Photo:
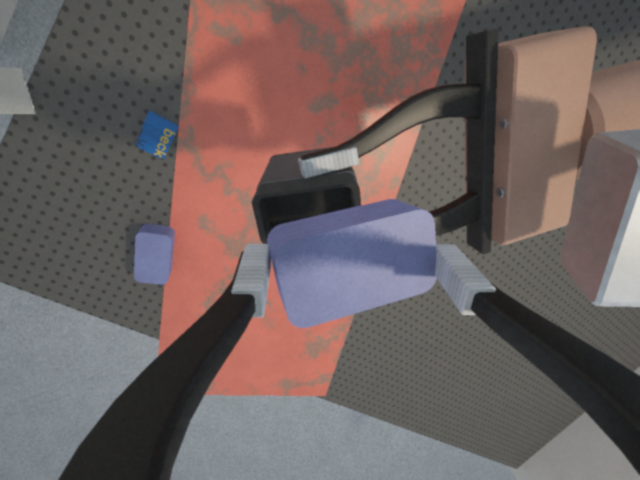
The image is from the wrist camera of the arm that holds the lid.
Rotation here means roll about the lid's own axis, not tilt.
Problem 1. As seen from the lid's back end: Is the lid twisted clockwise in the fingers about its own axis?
No
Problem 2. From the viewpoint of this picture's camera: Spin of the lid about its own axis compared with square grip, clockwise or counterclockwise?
Counterclockwise
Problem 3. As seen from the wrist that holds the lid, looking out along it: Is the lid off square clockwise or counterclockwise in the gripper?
Counterclockwise
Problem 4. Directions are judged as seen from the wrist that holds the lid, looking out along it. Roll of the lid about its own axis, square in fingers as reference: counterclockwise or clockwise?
Counterclockwise
